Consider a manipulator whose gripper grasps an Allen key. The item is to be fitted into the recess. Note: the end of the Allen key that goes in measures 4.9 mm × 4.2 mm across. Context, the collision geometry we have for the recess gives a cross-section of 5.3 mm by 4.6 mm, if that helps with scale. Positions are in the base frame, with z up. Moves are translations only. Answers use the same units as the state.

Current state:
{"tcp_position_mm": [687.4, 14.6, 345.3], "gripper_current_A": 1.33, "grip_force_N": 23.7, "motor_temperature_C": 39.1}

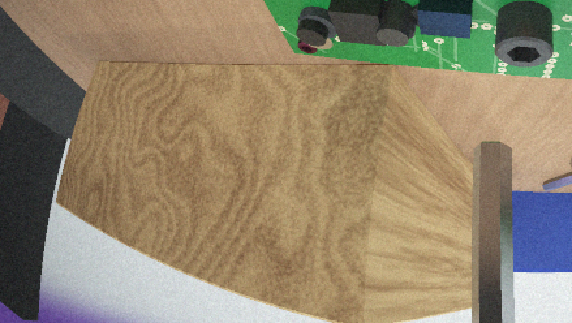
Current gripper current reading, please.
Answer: 1.33 A

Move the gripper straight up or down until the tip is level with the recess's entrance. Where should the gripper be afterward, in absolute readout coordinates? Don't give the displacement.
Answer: [687.4, 14.6, 329.6]
